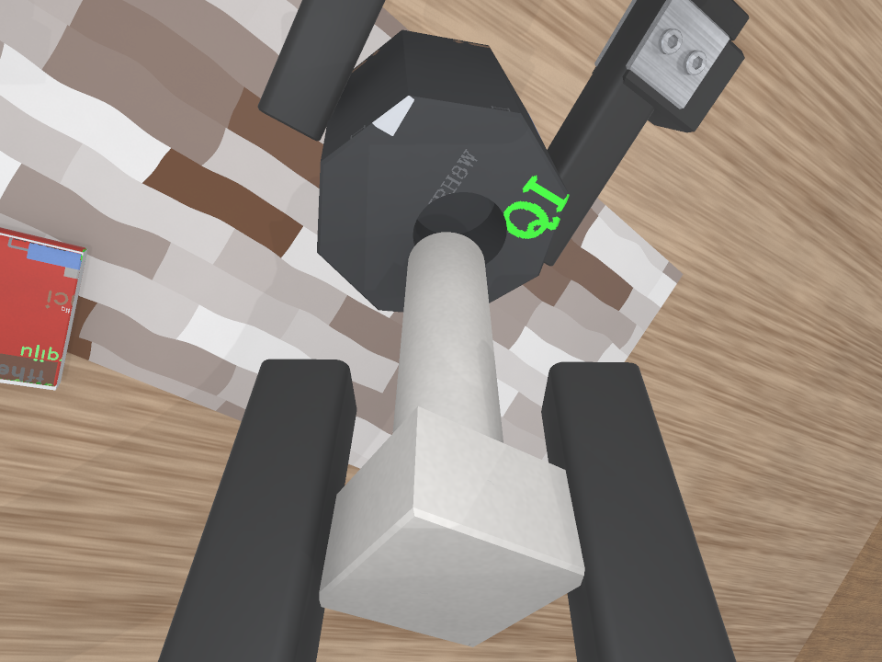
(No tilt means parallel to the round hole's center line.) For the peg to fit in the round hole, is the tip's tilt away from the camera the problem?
Yes
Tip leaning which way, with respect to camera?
Away from the camera.
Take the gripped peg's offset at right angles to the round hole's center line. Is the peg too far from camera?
Yes
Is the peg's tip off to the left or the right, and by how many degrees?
The right, 4.3°
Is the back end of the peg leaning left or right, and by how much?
Left, 4.3°
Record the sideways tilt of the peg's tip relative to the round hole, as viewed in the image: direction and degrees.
Right, 4.3°
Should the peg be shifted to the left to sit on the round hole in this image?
No
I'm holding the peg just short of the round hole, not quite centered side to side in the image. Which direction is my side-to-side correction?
Rightward.
